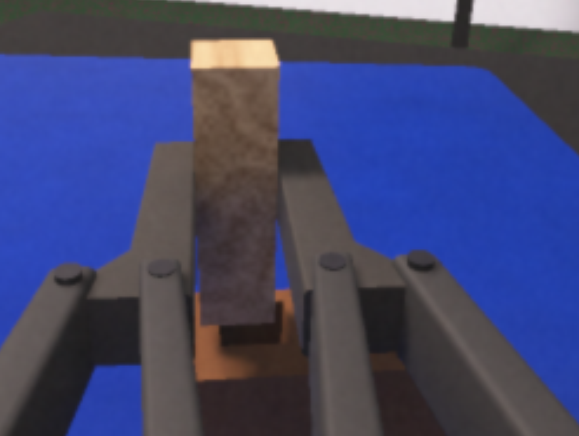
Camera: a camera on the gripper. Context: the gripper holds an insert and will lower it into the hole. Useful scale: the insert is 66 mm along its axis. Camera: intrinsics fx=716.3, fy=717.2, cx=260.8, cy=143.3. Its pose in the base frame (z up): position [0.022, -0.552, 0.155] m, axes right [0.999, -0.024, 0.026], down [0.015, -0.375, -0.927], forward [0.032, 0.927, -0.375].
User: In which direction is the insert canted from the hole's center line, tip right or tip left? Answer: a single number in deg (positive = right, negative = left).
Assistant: 1.0
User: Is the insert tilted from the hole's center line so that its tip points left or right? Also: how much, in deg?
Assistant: right, 1.0°
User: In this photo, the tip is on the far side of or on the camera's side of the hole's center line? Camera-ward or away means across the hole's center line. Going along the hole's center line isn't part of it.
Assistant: camera's side
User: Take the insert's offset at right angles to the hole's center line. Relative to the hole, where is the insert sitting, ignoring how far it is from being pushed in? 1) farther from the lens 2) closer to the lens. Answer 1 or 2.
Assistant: 2
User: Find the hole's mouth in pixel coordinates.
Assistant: (253, 322)
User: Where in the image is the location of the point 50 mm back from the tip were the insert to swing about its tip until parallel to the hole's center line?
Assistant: (238, 117)
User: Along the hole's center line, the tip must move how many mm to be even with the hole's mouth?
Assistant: 8.7 mm
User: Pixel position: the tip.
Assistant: (235, 301)
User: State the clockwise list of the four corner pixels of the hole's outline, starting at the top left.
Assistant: (216, 303), (283, 300), (293, 342), (220, 346)
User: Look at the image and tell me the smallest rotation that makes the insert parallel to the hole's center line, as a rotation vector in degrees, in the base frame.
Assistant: [-4, 1, 0]
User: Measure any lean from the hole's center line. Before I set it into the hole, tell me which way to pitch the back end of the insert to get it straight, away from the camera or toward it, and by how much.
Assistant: Away from the camera by 3.6°
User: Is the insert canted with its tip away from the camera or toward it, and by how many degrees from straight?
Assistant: Tip away from the camera, 3.6°
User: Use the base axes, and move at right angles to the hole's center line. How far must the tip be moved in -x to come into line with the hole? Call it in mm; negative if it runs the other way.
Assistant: -4.7
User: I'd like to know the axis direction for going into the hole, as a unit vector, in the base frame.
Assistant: [0.00, 0.00, -1.00]
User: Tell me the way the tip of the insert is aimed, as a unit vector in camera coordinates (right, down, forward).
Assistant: [-0.01, 0.90, 0.43]
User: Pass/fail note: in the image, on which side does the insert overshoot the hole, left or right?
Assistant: Left
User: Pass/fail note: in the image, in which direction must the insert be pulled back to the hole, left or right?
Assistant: Right
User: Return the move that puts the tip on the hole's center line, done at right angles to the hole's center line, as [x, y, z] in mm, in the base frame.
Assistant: [4.7, 3.1, 0.0]
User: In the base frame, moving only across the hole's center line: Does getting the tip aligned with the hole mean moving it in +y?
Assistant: yes
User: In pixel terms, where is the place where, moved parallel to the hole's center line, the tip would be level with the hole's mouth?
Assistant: (235, 329)
